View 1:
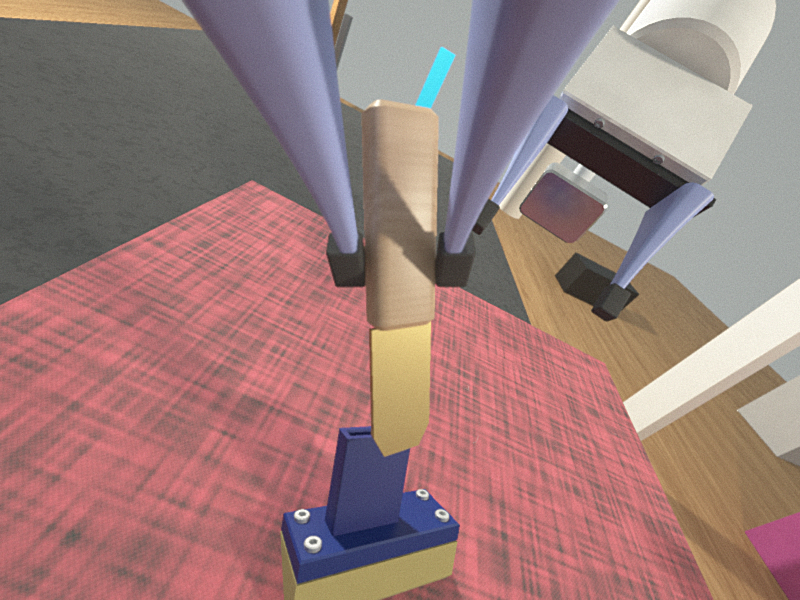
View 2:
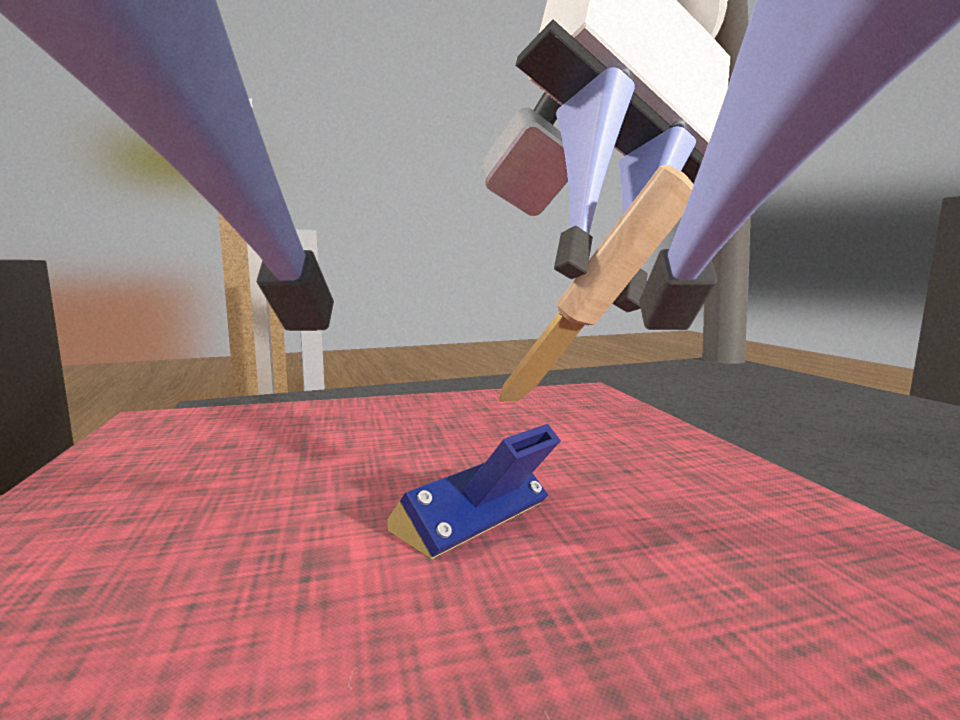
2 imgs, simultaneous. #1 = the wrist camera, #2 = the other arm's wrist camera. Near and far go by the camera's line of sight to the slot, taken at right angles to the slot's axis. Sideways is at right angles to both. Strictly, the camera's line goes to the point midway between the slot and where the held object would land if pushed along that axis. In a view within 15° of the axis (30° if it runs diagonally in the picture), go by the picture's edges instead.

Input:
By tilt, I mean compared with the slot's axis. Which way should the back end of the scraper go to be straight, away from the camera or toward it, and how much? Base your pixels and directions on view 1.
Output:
Away from the camera, 11.2 degrees.
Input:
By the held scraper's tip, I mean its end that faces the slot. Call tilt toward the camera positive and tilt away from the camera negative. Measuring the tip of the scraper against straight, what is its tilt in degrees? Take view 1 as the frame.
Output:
-11.2°
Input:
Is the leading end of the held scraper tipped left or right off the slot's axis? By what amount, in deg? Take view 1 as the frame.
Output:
right, 8.8°
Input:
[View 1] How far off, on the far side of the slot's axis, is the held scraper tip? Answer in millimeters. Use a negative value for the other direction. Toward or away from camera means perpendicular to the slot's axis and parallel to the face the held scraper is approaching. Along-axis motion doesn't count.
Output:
-16.5
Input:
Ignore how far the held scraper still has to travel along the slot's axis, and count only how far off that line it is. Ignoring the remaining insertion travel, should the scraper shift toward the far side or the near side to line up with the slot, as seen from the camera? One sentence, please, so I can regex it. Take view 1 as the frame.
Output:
It should shift toward the far side.
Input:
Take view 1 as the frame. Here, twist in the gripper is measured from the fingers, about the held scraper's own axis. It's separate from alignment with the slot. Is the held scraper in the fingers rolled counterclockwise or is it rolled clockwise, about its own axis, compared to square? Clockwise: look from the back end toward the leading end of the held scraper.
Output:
counterclockwise
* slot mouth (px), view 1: (376, 431)
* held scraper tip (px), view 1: (401, 449)
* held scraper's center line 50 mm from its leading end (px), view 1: (400, 303)
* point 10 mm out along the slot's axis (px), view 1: (381, 405)
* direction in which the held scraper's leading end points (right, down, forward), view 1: [0.00, 0.98, 0.22]
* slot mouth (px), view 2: (533, 440)
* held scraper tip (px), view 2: (508, 400)
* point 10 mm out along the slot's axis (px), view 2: (546, 424)
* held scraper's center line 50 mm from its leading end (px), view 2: (583, 304)
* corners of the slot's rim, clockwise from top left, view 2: (511, 443), (547, 430), (553, 437), (517, 450)
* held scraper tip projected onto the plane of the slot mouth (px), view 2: (506, 403)
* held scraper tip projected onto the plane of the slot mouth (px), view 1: (400, 455)
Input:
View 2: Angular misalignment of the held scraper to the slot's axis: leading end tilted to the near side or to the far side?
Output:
near side
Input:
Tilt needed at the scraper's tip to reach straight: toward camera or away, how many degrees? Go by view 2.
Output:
Away, 14.2°
